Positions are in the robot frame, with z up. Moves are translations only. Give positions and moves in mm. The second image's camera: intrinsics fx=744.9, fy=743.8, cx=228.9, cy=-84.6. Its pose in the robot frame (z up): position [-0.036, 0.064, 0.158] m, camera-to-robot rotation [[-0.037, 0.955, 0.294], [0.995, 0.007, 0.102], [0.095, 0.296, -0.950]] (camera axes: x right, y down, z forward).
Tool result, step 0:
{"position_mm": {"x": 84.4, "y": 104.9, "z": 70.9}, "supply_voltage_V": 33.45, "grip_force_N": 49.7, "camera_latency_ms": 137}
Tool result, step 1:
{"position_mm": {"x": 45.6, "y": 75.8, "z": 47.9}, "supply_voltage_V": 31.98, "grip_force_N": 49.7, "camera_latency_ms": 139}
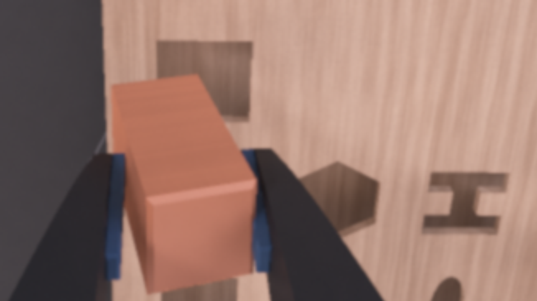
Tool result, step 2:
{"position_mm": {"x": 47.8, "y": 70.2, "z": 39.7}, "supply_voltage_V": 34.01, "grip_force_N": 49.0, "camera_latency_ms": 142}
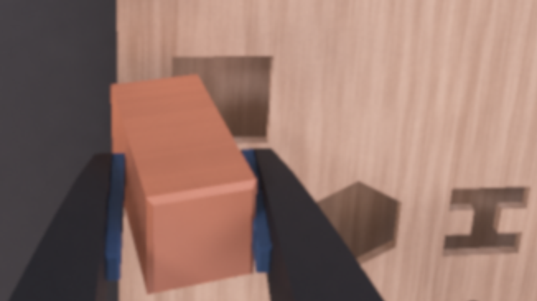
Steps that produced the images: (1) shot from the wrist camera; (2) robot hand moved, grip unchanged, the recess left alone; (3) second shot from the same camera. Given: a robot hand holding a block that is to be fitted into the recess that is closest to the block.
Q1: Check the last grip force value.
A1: 49.0 N
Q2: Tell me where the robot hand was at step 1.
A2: {"x": 45.6, "y": 75.8, "z": 47.9}
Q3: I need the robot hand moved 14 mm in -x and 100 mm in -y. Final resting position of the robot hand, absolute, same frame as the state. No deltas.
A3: {"x": 33.8, "y": -29.8, "z": 39.7}
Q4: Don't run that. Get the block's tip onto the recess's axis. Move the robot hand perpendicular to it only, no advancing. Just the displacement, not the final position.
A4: {"x": 0.0, "y": 14.4, "z": 0.0}
